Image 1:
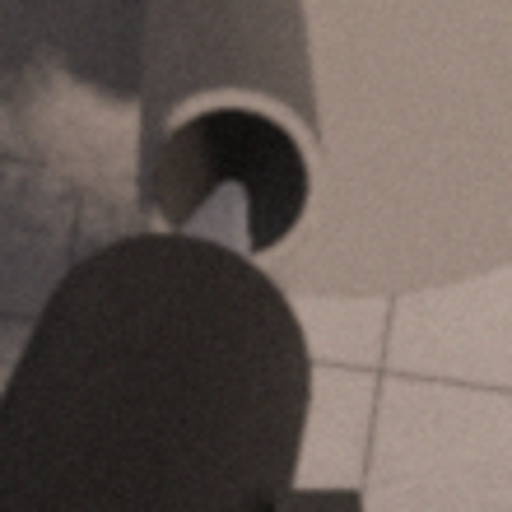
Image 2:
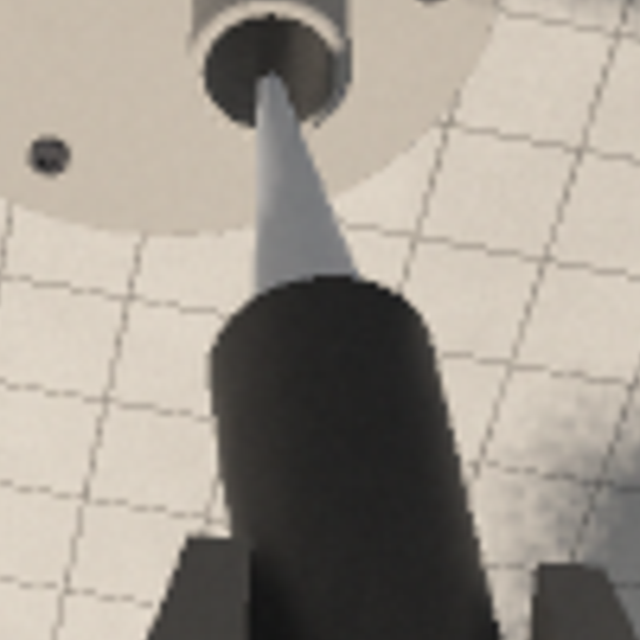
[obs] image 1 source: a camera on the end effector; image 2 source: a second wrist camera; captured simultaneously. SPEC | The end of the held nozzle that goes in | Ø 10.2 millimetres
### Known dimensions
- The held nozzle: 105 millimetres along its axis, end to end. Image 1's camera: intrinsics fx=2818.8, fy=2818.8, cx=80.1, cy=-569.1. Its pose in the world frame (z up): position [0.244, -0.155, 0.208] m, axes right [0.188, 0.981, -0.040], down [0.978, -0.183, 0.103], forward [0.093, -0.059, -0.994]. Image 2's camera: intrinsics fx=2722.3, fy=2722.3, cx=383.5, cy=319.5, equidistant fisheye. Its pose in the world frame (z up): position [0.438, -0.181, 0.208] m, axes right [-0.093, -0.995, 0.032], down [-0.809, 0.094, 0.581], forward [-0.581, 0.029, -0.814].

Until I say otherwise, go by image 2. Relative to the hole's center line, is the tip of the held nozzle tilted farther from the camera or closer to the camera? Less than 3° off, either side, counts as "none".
Closer
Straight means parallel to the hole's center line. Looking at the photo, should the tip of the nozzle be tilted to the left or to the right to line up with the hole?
To the right.
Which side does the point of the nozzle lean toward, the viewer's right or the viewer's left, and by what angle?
The viewer's left, 6°
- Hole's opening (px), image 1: [230, 183]
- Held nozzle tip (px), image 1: [231, 195]
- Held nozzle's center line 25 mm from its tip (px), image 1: [192, 308]
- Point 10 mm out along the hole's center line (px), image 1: [232, 234]
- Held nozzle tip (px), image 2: [270, 84]
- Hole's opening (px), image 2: [270, 72]
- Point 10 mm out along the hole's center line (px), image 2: [269, 133]
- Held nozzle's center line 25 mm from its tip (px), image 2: [303, 267]
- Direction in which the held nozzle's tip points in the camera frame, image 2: [-0.14, -0.64, 0.75]
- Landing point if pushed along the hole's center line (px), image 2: [270, 71]
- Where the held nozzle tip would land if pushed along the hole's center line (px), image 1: [231, 184]
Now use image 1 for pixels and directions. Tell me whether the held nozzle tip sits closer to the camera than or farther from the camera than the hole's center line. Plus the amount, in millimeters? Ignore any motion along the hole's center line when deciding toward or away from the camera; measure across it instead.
0 mm
